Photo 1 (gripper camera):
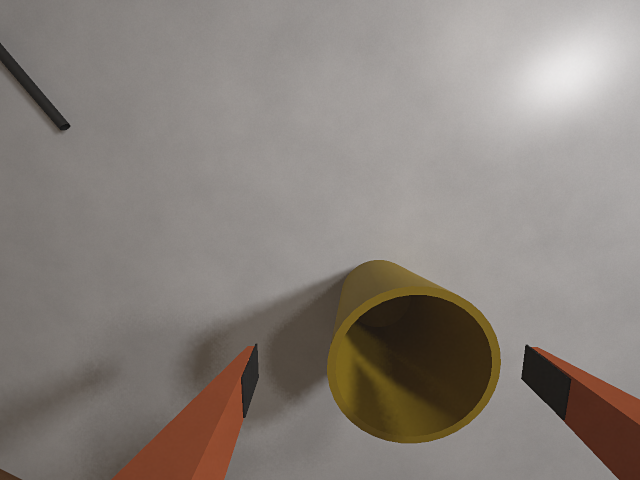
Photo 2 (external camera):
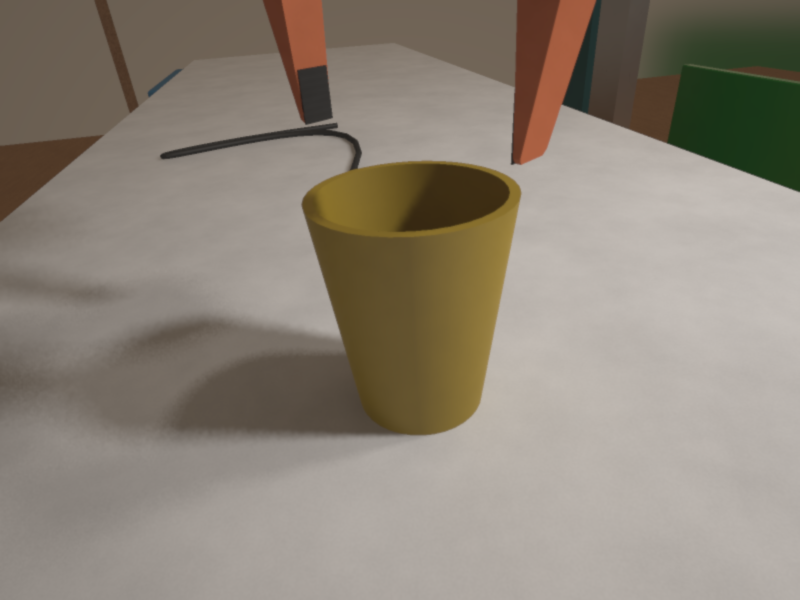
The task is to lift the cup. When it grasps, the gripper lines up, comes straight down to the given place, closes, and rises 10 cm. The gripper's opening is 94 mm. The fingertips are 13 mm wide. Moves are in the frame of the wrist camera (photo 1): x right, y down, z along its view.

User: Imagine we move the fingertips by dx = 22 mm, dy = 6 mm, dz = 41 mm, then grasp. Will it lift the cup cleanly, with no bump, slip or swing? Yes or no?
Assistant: Yes
